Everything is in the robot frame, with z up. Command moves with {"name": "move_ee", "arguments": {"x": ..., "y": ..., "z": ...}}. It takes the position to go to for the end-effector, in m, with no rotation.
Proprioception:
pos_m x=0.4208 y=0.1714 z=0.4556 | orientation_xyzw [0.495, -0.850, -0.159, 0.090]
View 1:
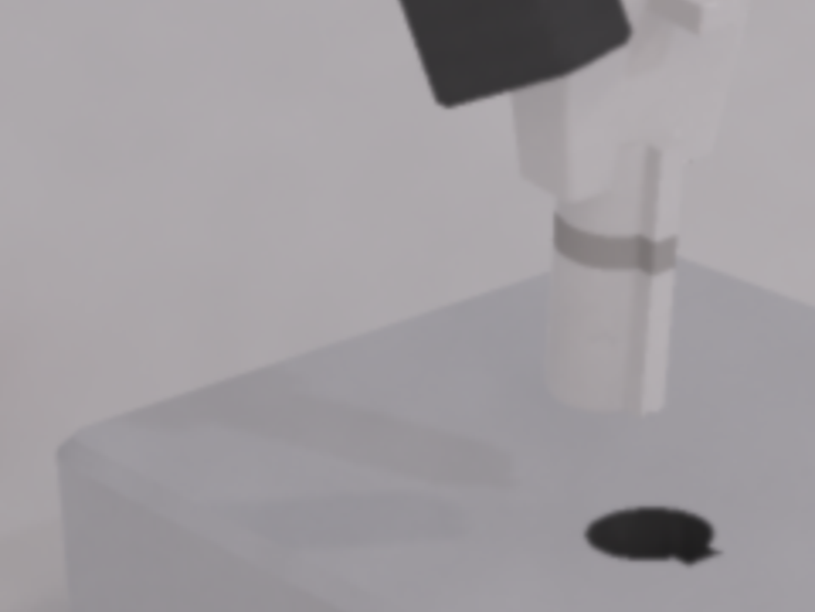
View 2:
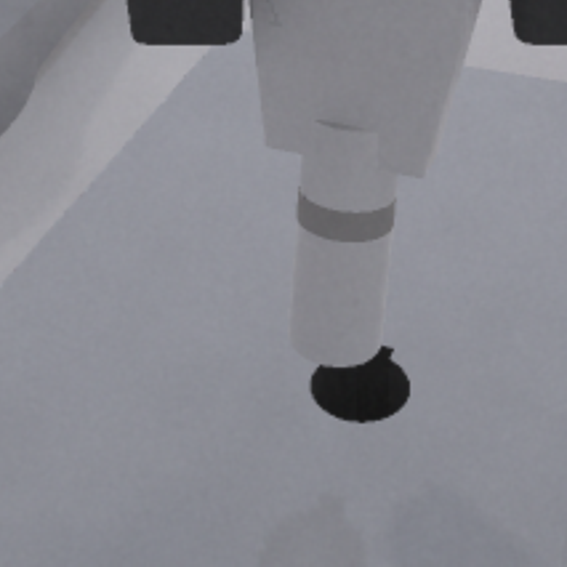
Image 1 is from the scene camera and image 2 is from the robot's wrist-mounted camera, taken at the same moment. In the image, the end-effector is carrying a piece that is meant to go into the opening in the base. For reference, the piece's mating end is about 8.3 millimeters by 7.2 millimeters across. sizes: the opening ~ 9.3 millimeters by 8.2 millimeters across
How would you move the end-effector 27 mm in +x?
{"name": "move_ee", "arguments": {"x": 0.4478, "y": 0.1714, "z": 0.4556}}
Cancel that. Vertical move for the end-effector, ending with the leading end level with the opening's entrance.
{"name": "move_ee", "arguments": {"x": 0.4208, "y": 0.1714, "z": 0.4472}}
